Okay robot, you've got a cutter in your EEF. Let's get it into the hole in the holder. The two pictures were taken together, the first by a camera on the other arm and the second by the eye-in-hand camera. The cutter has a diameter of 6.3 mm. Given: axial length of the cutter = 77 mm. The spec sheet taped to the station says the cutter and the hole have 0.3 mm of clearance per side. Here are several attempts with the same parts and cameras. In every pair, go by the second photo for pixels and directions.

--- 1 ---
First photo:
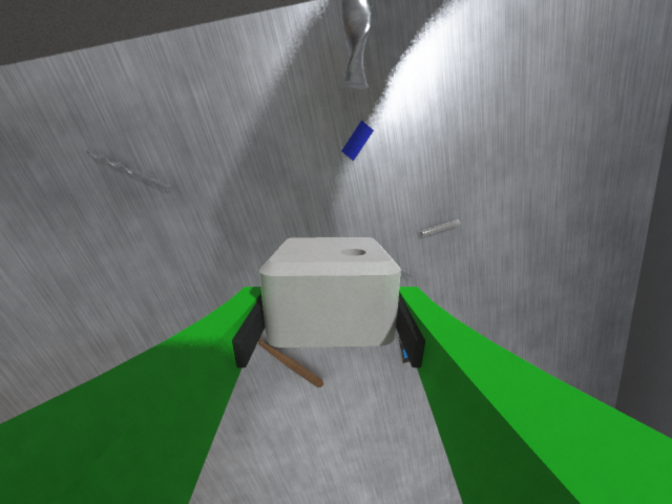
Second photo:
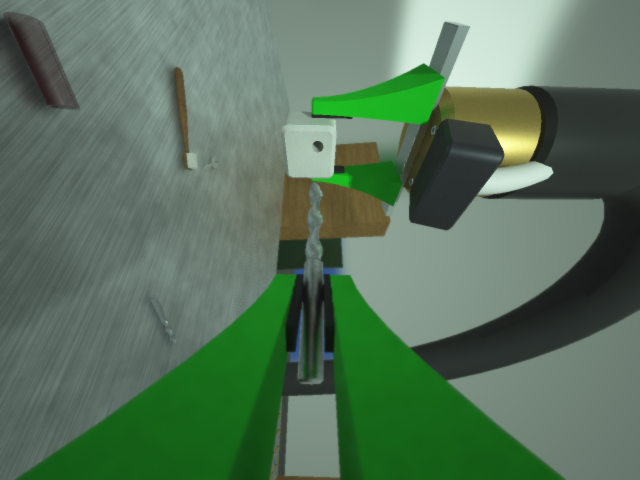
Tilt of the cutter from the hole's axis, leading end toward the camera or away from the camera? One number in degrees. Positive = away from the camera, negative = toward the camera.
0

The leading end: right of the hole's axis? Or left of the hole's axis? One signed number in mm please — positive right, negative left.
0.0

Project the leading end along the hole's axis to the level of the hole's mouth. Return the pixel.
x=317, y=147

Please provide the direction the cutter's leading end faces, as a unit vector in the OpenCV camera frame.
[0.01, -0.77, 0.63]

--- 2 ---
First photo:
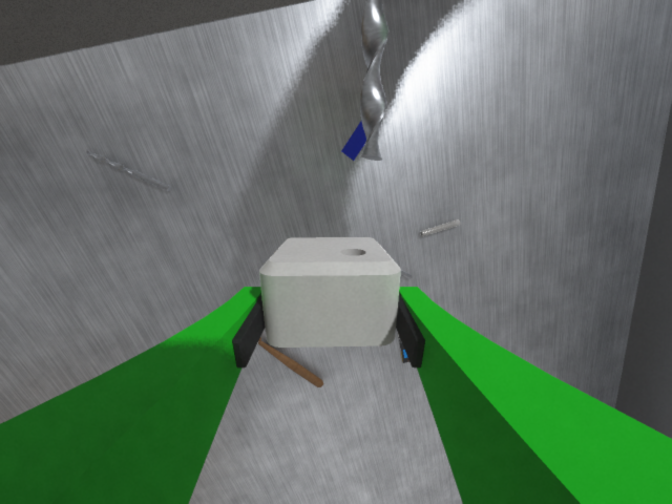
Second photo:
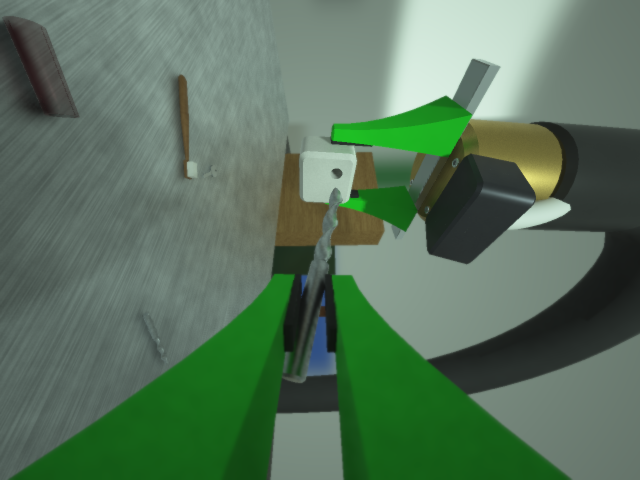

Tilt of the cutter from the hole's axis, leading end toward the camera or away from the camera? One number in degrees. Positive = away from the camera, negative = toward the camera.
3

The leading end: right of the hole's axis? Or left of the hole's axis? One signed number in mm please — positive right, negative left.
-0.1

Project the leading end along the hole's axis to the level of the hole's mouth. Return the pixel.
x=335, y=166

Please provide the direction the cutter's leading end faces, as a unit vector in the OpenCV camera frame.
[0.20, -0.72, 0.66]

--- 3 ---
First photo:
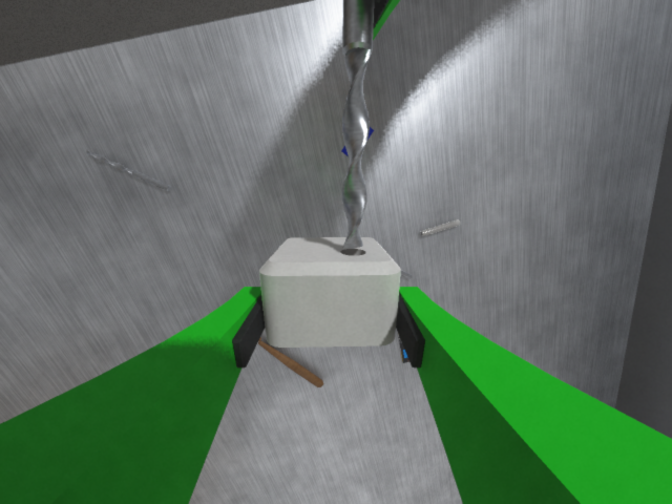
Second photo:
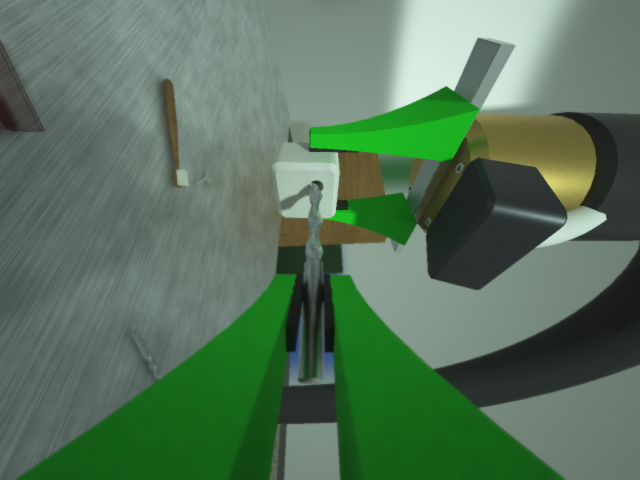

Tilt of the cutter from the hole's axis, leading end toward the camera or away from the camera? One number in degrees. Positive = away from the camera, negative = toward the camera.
0

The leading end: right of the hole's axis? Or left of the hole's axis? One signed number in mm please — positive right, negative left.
0.0

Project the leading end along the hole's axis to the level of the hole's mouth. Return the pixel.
x=316, y=186

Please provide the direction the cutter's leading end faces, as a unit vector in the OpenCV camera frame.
[0.01, -0.76, 0.65]
